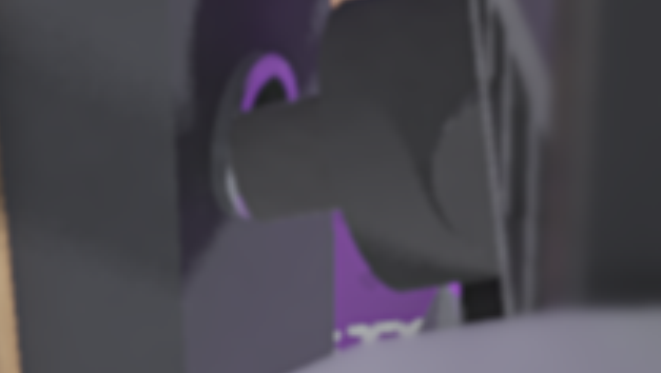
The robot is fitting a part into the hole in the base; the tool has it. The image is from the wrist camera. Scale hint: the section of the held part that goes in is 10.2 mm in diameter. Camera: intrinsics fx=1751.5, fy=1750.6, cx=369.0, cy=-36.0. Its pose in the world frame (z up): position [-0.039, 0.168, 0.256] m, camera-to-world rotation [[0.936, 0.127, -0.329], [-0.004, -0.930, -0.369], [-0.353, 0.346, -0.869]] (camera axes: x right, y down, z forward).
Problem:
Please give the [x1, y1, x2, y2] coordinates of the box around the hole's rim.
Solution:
[240, 74, 290, 198]

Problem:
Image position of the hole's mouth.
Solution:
[266, 136]

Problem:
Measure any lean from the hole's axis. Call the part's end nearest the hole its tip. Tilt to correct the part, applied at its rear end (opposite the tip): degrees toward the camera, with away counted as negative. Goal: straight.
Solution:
-4°

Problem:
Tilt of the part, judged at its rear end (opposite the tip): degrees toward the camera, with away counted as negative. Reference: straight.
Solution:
4°

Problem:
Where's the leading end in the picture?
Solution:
[253, 166]

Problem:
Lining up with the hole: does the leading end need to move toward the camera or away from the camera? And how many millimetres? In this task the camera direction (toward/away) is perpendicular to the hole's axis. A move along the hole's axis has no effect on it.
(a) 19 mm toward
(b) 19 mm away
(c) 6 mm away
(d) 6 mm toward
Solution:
c

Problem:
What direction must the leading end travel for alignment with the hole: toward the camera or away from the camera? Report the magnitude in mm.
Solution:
Away, 6 mm

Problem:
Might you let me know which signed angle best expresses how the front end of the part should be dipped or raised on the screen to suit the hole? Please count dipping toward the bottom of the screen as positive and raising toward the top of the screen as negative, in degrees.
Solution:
-19°

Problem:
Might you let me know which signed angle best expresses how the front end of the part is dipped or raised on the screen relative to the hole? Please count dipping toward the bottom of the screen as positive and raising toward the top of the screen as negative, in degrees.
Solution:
+19°

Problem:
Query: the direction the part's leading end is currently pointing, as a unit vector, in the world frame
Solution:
[-0.94, -0.31, 0.11]

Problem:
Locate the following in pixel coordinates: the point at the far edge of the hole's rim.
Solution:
[288, 140]

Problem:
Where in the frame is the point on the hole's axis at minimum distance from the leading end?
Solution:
[284, 139]

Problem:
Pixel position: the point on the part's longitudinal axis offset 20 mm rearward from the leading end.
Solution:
[467, 125]

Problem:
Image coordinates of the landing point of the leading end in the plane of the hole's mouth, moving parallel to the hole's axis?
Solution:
[235, 163]

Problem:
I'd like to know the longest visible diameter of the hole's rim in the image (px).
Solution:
125 px

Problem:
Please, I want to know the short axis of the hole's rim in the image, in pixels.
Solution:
46 px

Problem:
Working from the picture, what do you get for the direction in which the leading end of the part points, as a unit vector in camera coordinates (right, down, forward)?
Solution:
[-0.92, 0.21, 0.33]

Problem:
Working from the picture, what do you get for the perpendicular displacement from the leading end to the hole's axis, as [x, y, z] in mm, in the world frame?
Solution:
[0.0, -0.6, -6.8]

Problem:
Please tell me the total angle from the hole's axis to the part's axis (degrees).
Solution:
20°
